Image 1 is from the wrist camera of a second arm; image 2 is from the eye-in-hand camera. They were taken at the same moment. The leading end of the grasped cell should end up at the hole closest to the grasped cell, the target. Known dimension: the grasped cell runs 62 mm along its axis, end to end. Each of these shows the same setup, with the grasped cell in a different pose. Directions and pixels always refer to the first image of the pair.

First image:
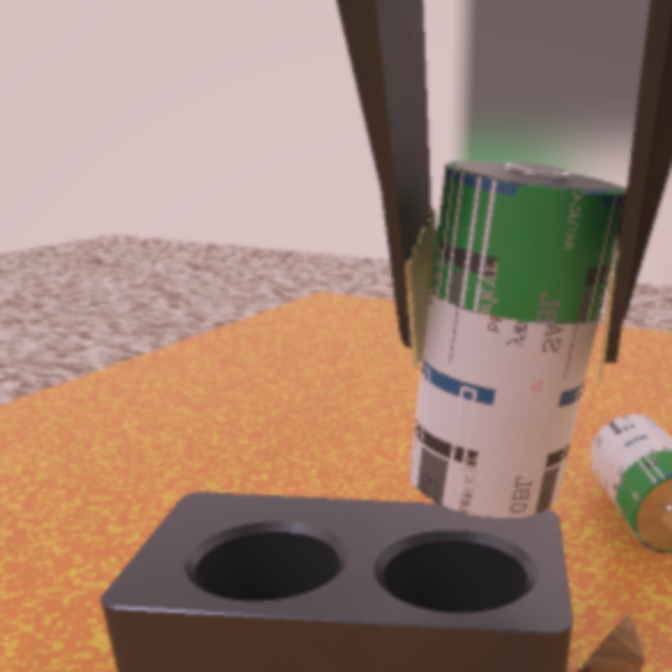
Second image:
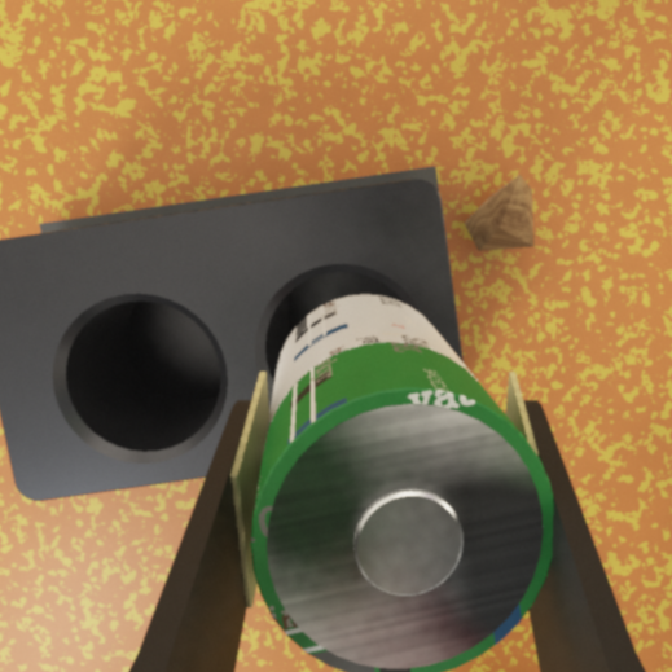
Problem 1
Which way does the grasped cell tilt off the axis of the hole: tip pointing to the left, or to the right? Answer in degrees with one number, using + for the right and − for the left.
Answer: -6
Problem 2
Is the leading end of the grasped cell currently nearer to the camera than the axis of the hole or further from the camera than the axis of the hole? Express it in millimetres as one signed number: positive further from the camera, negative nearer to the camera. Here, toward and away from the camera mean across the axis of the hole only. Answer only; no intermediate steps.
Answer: -1.2
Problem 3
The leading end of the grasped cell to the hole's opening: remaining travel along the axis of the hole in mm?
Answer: 22.7 mm

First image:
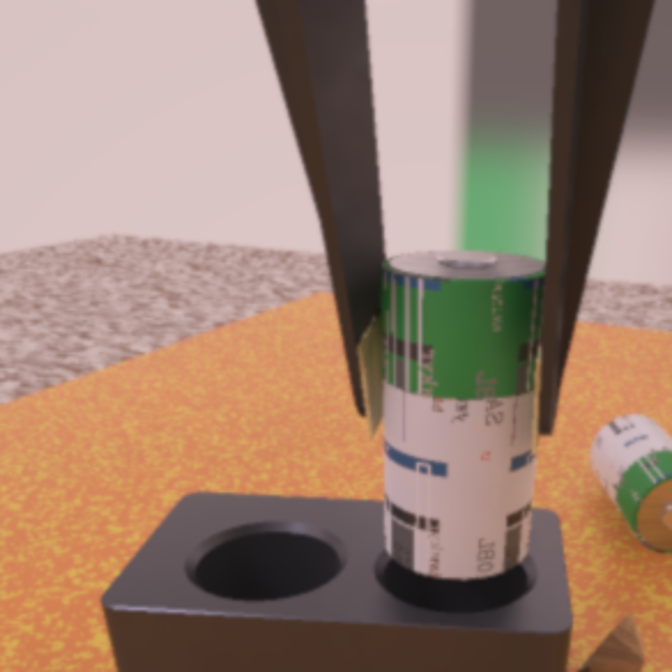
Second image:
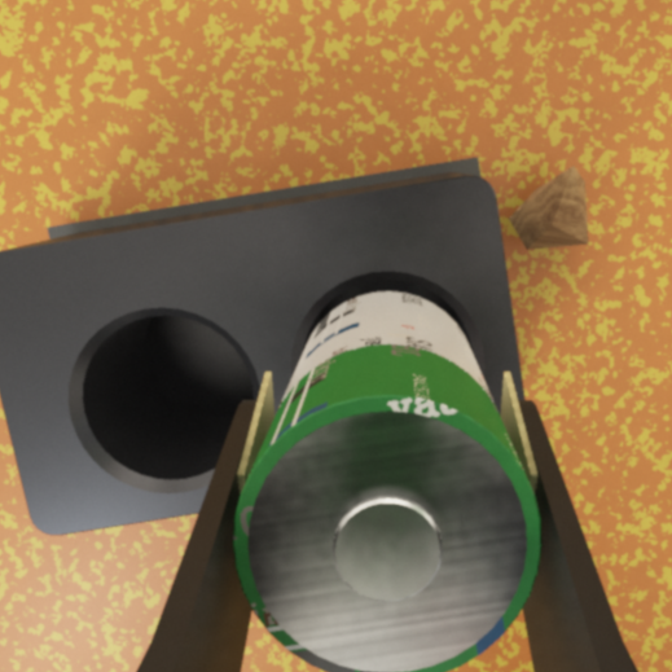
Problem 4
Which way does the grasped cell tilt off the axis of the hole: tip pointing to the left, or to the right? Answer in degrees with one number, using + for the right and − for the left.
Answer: 0
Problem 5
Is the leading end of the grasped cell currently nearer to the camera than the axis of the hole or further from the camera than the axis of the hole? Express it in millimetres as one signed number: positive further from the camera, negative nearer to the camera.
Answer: 0.0
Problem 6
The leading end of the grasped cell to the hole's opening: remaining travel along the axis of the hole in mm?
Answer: 6.8 mm

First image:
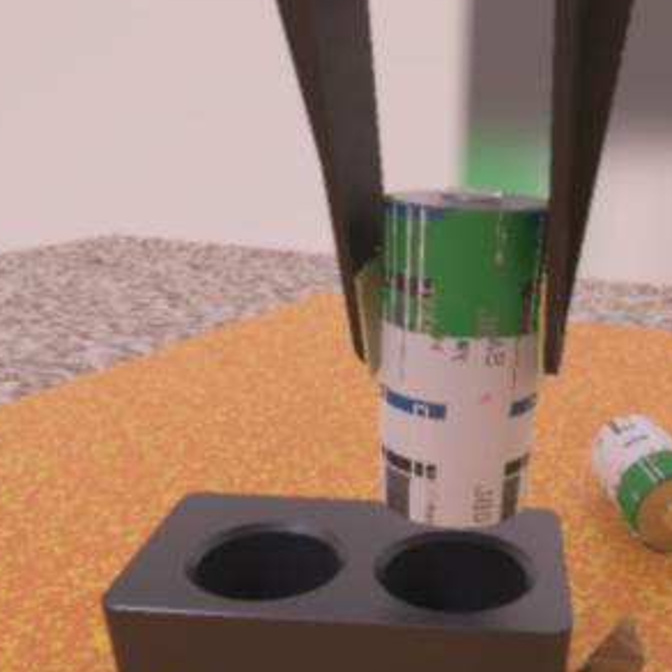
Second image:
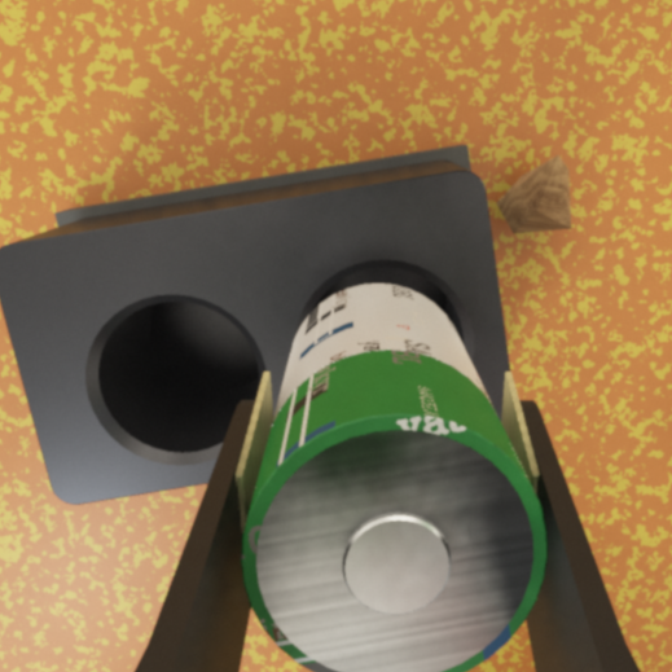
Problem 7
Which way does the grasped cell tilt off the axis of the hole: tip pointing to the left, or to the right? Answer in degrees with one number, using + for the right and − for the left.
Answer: -1
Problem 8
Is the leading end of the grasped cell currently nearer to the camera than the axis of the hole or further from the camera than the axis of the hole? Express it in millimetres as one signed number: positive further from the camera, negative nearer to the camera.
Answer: +2.1
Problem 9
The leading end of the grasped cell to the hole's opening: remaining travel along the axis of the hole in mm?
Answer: 17.9 mm

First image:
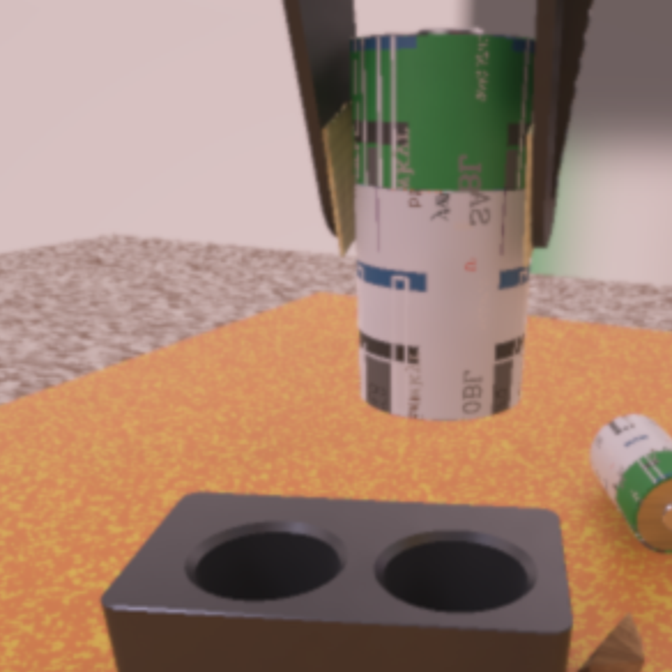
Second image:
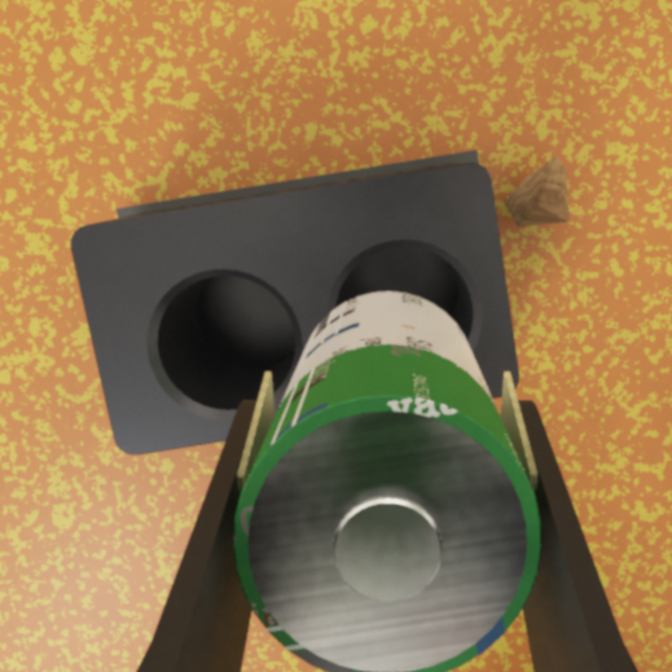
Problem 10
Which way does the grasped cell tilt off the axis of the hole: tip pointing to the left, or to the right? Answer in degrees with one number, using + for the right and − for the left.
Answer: 0
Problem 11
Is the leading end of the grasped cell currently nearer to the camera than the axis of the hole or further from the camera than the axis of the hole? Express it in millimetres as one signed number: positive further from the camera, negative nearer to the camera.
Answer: -1.5
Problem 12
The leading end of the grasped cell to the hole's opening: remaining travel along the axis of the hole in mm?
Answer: 42.3 mm
